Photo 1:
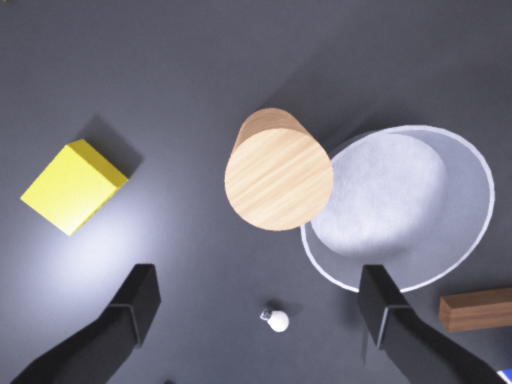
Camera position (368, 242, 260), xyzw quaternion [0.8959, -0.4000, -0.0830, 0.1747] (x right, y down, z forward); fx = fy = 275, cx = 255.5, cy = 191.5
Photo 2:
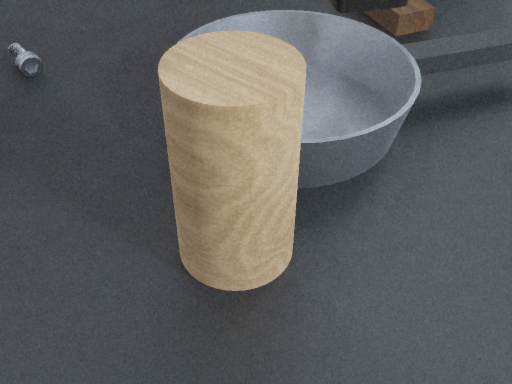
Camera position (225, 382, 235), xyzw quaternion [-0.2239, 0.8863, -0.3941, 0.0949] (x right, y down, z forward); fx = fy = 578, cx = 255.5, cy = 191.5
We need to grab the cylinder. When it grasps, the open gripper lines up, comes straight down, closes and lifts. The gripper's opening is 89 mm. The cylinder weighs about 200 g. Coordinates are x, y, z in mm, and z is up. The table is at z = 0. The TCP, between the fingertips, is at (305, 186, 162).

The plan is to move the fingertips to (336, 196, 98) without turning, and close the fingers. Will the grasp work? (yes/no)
yes

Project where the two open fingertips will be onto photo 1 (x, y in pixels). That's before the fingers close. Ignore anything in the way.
(208, 174) and (351, 174)

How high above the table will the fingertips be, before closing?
98 mm
